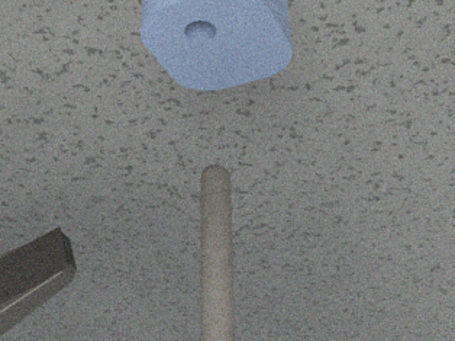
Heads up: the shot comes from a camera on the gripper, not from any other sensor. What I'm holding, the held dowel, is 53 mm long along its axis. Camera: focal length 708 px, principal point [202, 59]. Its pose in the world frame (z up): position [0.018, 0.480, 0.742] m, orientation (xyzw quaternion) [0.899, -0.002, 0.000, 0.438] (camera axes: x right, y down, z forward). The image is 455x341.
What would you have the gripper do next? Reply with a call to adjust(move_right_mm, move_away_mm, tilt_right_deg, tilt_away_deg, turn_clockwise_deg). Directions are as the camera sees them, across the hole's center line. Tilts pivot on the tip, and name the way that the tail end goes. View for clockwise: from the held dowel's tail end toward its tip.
adjust(-2.4, -1.0, 0, 0, 0)
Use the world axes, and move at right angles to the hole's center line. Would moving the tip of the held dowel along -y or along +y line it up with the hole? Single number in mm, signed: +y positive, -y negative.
1
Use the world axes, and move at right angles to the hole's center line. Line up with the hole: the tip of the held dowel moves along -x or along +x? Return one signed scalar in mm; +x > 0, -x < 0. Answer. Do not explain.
-2
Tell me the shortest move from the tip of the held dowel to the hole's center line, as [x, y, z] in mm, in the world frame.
[-2.4, 1.0, 0.0]
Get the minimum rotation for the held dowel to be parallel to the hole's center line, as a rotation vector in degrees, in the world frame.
[0, 0, 0]
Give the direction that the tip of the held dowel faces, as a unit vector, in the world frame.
[0.00, 0.00, -1.00]
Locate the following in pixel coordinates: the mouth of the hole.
[200, 31]
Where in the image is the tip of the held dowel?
[215, 166]
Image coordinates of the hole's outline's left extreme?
[184, 31]
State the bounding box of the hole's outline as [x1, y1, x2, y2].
[184, 20, 216, 41]
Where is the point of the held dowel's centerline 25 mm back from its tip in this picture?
[217, 328]
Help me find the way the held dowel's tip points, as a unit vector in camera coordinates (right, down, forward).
[0.00, -0.79, 0.61]
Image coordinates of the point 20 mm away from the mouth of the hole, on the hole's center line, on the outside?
[200, 125]
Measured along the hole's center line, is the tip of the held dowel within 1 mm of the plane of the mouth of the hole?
No
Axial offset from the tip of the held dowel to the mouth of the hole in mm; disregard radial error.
27 mm
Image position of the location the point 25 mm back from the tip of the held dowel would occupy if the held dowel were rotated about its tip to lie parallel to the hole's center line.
[217, 328]
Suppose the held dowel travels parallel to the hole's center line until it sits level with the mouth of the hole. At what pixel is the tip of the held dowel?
[213, 34]
